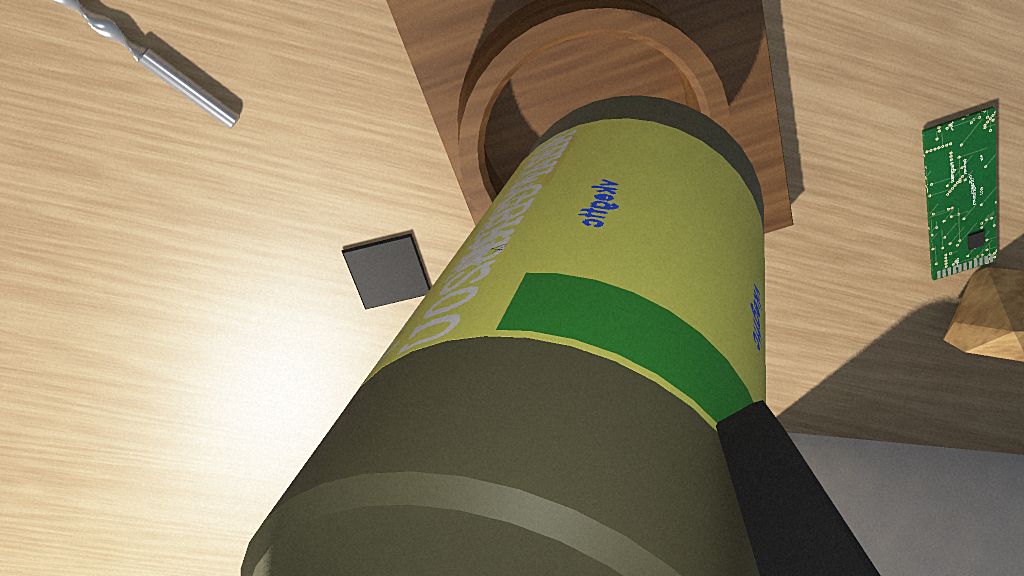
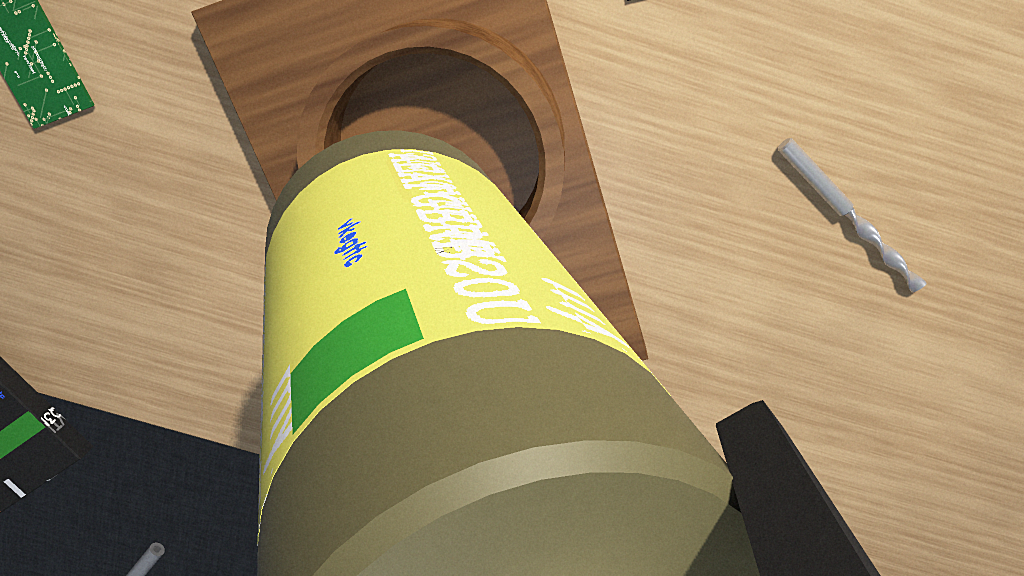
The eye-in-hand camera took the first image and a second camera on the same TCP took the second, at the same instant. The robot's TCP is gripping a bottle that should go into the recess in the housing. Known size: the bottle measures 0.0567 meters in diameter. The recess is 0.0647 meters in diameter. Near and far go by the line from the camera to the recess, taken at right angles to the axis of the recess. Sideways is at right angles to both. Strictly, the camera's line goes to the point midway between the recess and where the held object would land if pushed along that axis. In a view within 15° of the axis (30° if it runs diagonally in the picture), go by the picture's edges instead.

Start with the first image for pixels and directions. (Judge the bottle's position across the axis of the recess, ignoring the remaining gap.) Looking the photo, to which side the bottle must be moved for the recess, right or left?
Left

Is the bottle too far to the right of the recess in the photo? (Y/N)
Y

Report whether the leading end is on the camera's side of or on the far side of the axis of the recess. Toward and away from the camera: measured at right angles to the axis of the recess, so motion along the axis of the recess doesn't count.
Camera's side

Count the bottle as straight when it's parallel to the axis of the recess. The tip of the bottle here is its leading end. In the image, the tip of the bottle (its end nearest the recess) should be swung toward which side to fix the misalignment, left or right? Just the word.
left

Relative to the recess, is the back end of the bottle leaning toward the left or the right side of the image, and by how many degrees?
Toward the left side, 17 degrees

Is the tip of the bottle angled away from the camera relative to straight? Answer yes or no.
yes

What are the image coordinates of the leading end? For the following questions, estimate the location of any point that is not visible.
(635, 214)

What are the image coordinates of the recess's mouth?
(594, 149)

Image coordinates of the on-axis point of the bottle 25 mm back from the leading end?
(619, 263)

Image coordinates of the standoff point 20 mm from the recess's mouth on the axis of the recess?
(606, 177)

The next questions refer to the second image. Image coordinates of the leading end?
(390, 247)

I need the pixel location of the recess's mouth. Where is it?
(429, 167)

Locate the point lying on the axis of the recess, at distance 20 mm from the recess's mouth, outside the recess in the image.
(417, 186)

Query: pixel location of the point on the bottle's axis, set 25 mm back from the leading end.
(406, 291)

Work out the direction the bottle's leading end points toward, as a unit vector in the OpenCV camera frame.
[-0.27, -0.41, 0.87]

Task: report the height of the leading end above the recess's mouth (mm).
53

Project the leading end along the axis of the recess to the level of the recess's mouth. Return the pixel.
(427, 184)

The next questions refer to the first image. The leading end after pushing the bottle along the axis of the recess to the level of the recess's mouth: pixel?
(598, 131)
